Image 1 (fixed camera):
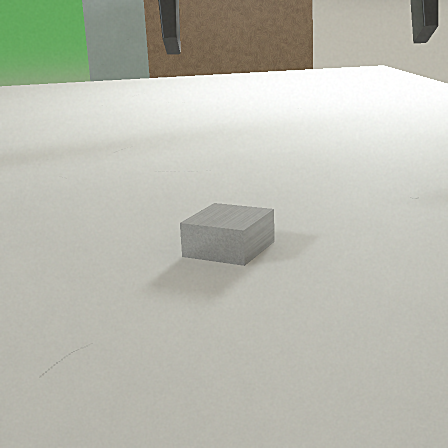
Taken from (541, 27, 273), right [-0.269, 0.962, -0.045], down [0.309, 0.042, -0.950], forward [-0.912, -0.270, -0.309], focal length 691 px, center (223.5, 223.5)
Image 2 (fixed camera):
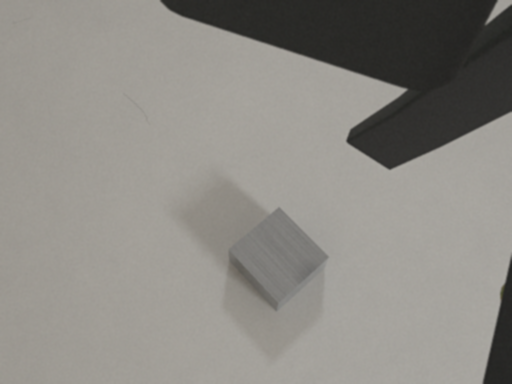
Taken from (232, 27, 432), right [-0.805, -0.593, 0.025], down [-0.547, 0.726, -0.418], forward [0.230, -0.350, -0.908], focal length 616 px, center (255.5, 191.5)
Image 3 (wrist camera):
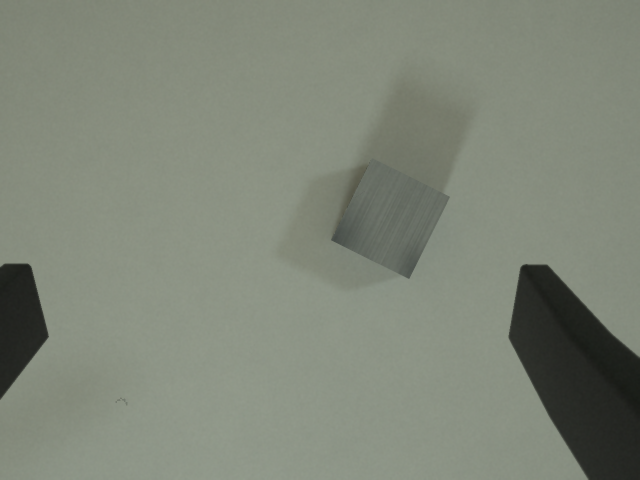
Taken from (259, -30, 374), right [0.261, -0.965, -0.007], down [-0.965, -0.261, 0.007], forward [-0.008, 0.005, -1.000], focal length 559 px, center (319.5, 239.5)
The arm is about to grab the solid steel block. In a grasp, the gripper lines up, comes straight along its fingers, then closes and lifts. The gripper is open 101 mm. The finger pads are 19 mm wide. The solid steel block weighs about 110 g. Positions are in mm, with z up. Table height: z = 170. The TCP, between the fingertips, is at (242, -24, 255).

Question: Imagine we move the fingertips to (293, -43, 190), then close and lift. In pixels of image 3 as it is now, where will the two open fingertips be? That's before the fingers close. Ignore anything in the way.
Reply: (233, 145) and (541, 145)

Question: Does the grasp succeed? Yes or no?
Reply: No
